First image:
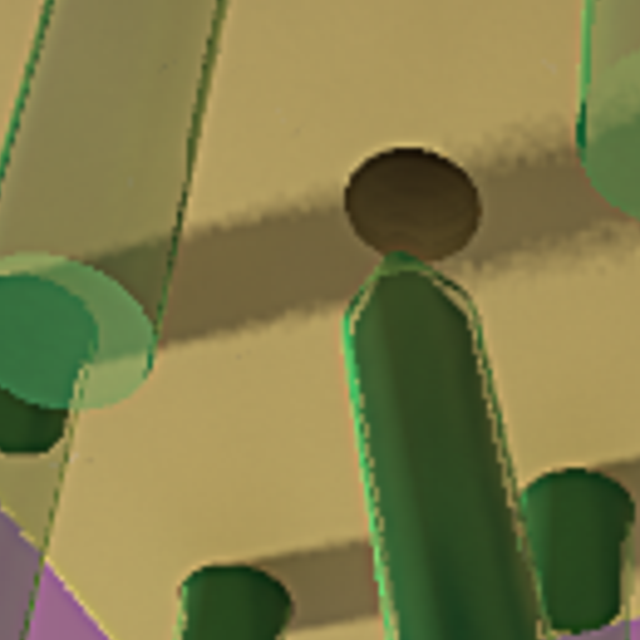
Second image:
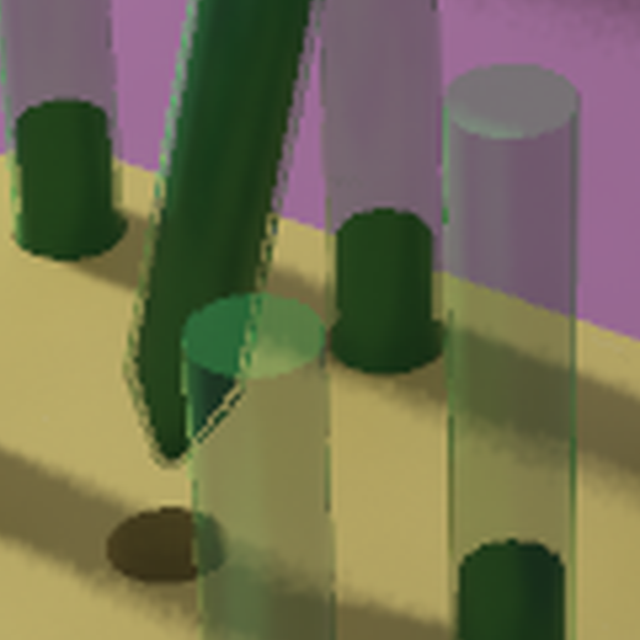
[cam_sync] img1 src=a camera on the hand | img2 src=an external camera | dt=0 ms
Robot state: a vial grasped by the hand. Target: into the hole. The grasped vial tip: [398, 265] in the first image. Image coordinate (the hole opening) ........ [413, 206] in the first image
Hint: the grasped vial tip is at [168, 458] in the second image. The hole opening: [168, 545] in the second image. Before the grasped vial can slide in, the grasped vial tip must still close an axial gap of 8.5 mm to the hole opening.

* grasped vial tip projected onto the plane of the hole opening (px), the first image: [406, 196]

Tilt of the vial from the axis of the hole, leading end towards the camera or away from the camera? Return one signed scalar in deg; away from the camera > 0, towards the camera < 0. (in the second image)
6

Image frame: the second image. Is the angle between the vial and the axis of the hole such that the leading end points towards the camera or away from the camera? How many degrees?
6° away
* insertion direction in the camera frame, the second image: [0.04, 0.68, 0.74]
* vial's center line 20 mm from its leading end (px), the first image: [427, 417]
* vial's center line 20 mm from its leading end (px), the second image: [203, 275]
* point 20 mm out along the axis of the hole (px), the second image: [155, 352]

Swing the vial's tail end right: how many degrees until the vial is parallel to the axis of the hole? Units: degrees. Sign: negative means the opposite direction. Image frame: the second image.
-11

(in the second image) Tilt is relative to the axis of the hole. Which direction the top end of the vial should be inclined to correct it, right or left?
It should be inclined to the left.

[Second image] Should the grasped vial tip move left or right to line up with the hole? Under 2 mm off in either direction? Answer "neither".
neither
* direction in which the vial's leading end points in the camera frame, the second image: [-0.16, 0.60, 0.78]
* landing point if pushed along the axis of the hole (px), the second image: [173, 539]

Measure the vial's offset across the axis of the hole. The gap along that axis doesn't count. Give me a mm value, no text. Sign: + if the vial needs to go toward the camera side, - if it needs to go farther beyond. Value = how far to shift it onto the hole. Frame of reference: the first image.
-0.8

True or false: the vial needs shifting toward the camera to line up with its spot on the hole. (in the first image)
False

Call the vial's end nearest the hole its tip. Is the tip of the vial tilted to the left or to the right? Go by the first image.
The tip is tilted to the left.

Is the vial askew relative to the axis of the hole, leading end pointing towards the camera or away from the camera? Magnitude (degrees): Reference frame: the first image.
8° away

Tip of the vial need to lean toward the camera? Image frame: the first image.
Yes
